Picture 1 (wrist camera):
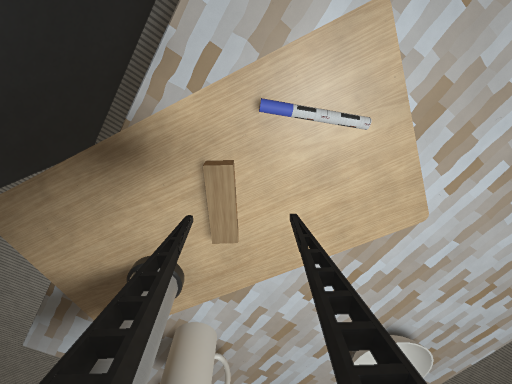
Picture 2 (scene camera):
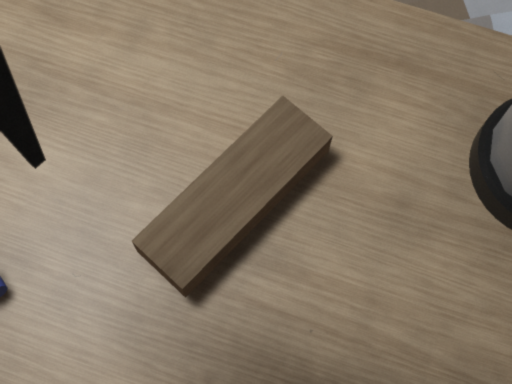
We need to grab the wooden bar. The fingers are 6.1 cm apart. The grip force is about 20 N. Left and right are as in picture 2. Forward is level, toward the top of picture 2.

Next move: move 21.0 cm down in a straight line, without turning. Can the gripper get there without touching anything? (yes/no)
no
